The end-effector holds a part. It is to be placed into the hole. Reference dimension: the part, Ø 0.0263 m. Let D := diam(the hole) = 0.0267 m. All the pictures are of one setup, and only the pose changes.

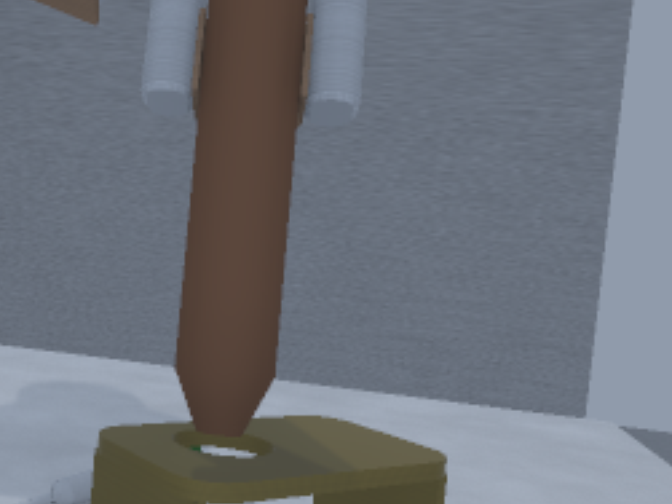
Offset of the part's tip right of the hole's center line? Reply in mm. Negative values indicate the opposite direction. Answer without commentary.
-1
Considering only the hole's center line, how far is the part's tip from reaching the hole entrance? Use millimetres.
2 mm

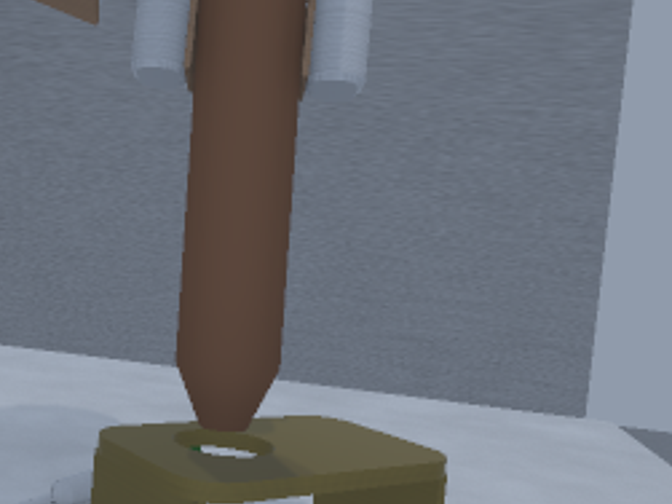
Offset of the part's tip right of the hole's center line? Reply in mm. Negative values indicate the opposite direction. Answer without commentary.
0
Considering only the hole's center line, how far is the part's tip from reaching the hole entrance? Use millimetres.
5 mm

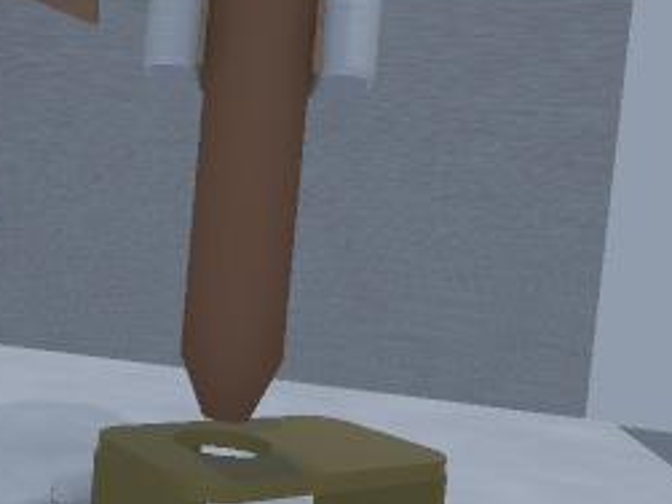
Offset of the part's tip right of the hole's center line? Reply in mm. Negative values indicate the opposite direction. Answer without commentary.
0
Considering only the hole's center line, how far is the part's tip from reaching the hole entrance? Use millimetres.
7 mm

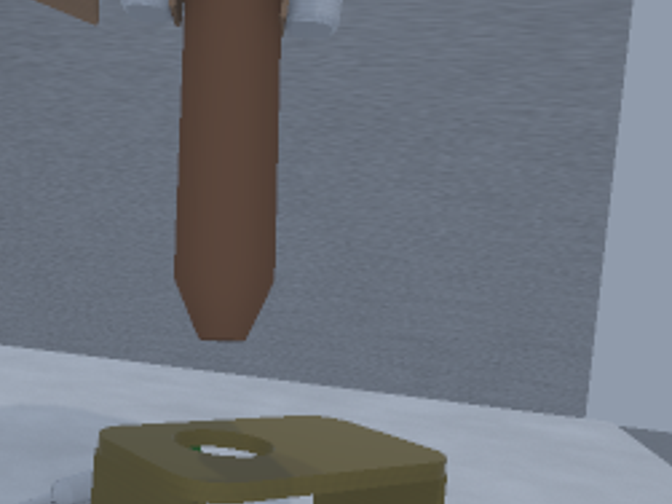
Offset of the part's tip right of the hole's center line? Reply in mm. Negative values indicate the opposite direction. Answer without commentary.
-3
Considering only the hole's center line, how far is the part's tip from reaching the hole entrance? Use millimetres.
26 mm

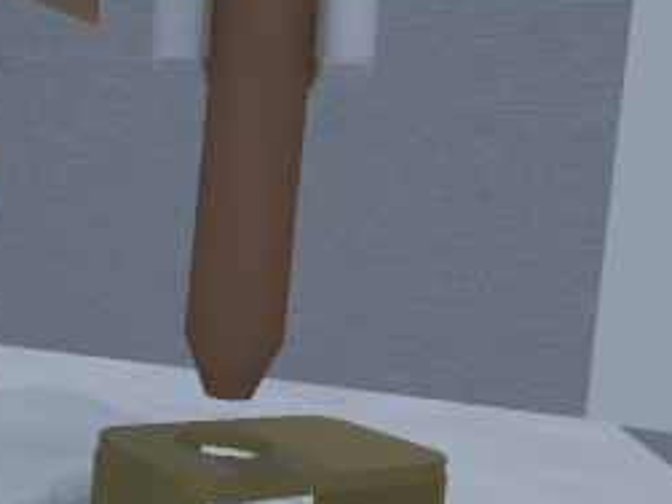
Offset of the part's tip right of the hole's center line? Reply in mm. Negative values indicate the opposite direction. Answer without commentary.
0
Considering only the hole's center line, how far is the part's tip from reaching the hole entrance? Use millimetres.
11 mm
